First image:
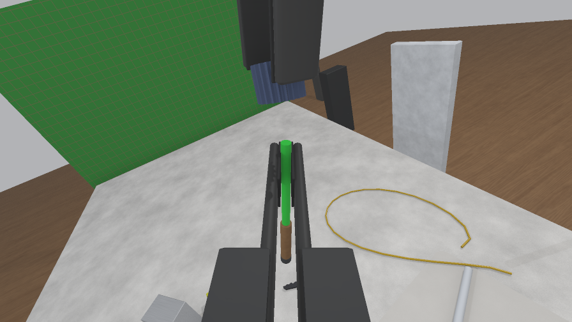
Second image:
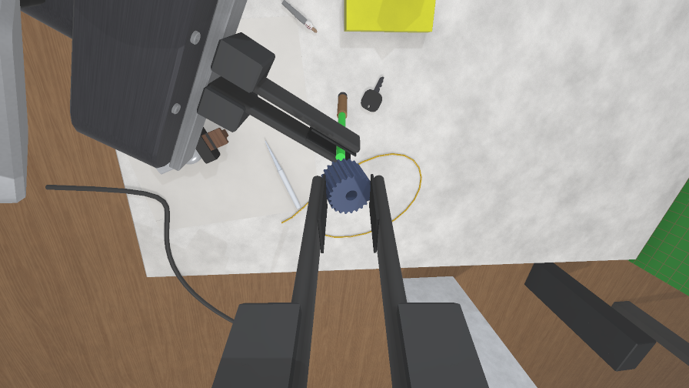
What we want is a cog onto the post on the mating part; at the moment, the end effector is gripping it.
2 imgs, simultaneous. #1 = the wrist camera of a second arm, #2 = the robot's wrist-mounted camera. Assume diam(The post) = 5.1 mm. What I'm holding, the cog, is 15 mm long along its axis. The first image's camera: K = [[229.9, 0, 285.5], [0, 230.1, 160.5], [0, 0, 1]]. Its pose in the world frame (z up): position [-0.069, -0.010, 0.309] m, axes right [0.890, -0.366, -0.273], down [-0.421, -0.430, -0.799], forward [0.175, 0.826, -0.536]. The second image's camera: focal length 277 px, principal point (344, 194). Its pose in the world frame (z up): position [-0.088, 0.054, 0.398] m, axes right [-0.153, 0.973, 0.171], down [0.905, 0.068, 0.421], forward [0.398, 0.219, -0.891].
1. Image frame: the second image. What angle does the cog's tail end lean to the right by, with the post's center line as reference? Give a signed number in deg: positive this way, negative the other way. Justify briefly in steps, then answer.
Leading end at (341, 177)
10 mm back along its center line: (348, 189)
If it were straight, that would be at (341, 190)
The difference has a component of 7.1 px to the right
At about 2.27 px/mm, that's 7.1 / 2.27 = 3.1 mm
Its tail end leans asin(3.1 / 10) = 18° that way, so its leading end points to the left
So: 18
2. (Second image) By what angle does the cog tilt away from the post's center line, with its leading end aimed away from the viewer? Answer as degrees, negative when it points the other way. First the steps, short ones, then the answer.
Leading end at (341, 177)
10 mm back along its center line: (348, 189)
If it were straight, that would be at (341, 190)
The difference has a component of 0.2 px toward the viewer
At about 1.82 px/mm, that's 0.2 / 1.82 = 0.1 mm
Its tail end leans asin(0.1 / 10) = 1° that way, so its leading end points away from the viewer
So: 1
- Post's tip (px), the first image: (285, 142)
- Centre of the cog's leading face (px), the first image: (282, 99)
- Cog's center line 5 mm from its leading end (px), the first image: (279, 86)
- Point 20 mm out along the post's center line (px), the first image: (285, 101)
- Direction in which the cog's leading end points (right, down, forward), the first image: [0.17, 0.92, 0.35]
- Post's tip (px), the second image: (340, 157)
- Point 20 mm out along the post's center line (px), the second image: (339, 178)
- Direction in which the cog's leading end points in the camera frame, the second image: [-0.31, -0.58, 0.75]
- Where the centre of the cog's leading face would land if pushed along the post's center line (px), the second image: (342, 155)
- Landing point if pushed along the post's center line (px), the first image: (282, 142)
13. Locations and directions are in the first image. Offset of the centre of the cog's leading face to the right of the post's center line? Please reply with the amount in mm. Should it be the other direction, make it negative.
-1.6
